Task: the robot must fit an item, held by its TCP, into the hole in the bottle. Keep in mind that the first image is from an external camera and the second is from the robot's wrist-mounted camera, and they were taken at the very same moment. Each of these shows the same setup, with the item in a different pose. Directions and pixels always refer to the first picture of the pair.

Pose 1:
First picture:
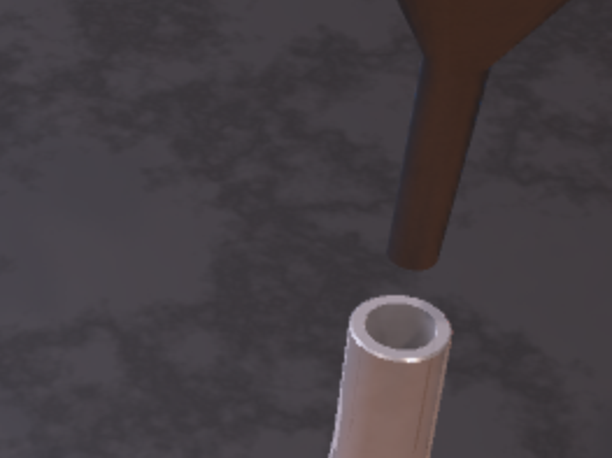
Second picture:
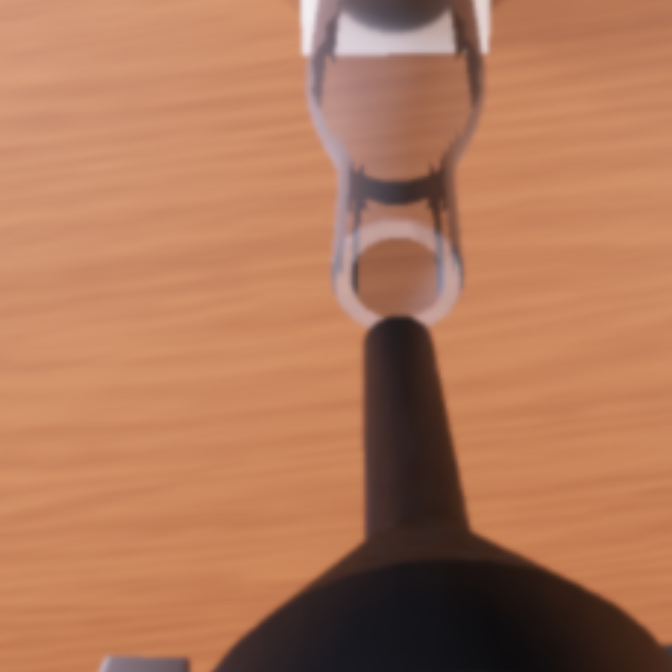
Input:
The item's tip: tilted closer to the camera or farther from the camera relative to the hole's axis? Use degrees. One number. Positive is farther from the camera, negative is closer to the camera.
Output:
-1.5
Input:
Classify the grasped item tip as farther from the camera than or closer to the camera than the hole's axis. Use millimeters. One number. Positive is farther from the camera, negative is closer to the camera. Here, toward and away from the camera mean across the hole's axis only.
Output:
0
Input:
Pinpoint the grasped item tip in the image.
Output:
(412, 254)
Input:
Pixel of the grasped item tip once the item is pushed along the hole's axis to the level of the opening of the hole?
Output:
(400, 326)

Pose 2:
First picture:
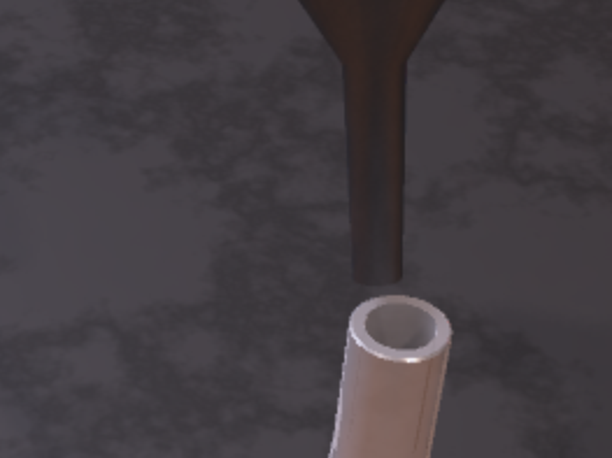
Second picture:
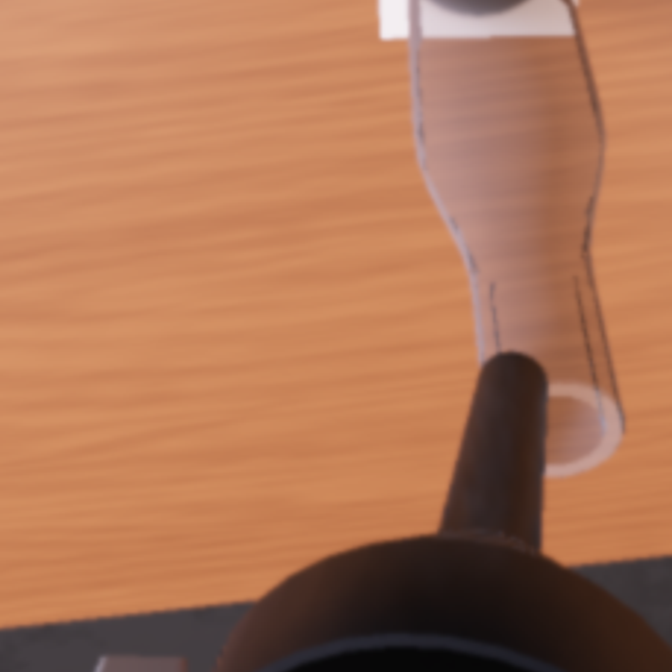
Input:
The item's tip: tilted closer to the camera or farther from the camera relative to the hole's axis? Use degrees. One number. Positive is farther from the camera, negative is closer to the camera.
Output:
-17.1
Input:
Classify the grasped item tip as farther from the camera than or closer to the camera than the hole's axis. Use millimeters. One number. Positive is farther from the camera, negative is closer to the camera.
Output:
9
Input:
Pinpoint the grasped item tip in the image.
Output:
(377, 277)
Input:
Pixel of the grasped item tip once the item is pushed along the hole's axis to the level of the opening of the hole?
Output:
(376, 284)

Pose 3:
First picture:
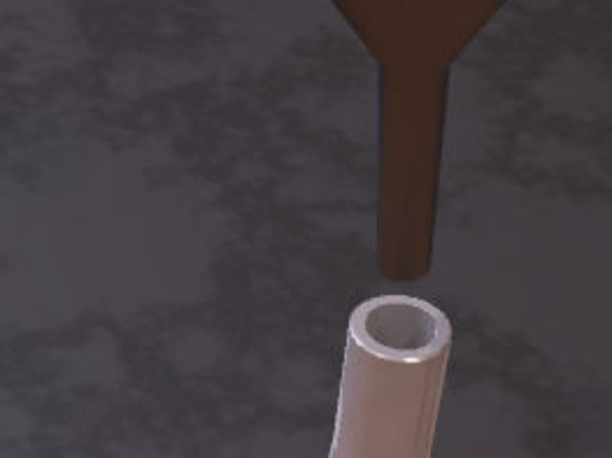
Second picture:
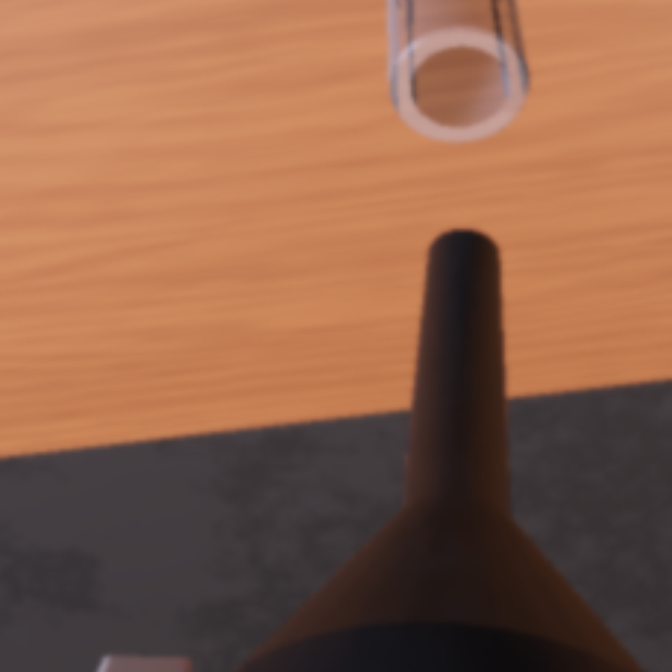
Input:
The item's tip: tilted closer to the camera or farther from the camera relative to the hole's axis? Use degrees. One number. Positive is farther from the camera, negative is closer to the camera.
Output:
-0.5
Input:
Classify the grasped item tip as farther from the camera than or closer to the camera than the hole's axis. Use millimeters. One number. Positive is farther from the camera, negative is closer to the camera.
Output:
-9
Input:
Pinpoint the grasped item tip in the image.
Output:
(403, 265)
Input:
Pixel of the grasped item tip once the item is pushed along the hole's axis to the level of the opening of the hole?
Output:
(388, 361)

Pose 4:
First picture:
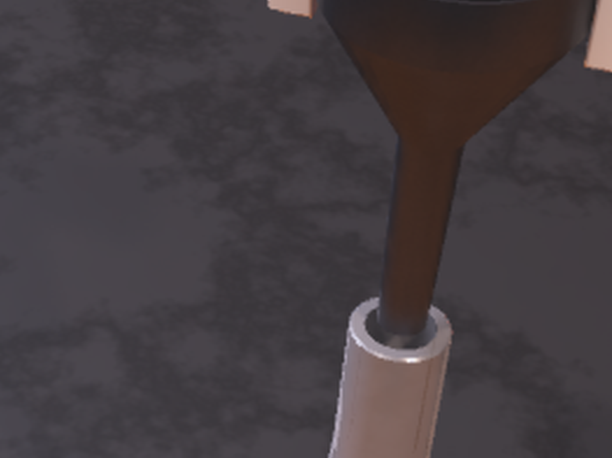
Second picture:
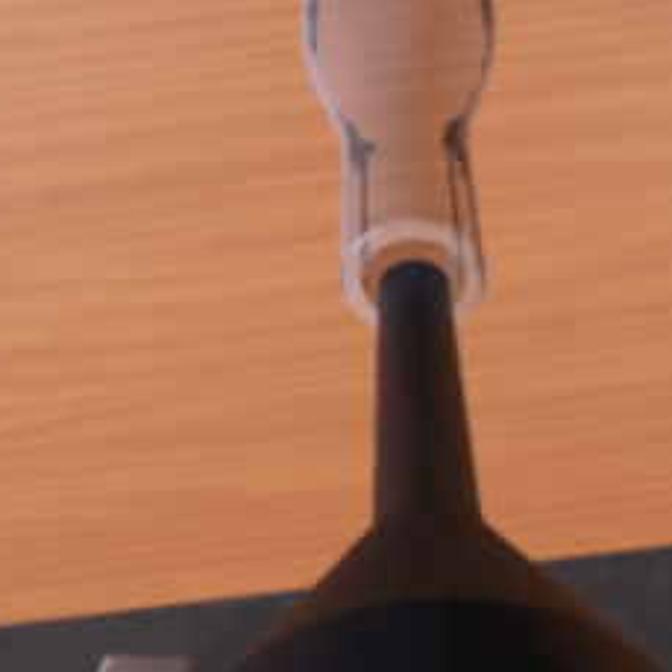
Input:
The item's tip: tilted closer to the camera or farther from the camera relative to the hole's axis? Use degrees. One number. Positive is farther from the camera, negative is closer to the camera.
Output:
0.0
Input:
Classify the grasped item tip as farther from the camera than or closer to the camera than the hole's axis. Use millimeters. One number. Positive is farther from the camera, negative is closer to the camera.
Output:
0
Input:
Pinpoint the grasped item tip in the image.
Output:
(401, 319)
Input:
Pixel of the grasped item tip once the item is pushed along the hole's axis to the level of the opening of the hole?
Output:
(400, 326)

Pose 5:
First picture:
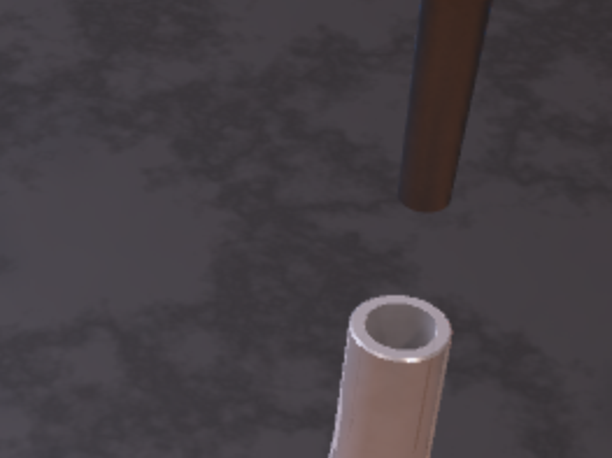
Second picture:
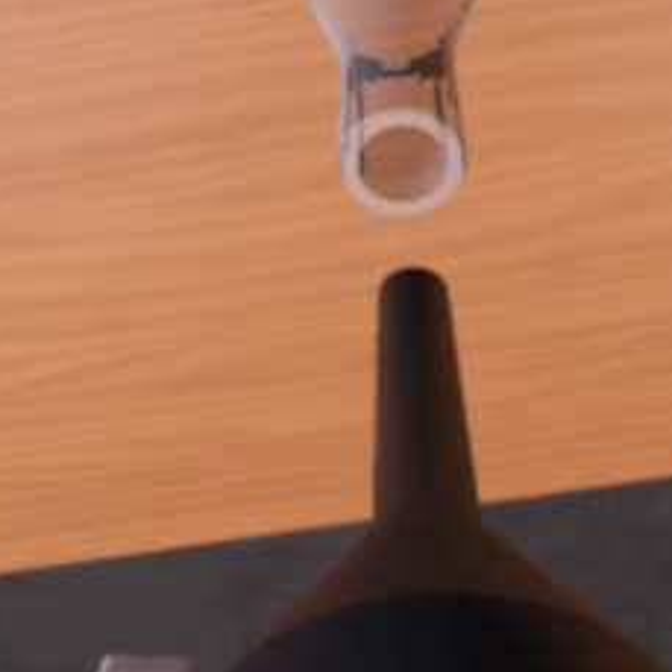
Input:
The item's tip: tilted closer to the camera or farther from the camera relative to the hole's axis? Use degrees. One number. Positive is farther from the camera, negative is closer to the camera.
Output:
-0.8
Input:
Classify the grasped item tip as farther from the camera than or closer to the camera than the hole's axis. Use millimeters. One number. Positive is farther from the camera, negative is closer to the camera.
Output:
-1
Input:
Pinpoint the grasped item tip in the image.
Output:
(423, 196)
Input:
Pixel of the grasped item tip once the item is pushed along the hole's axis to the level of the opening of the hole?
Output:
(402, 328)
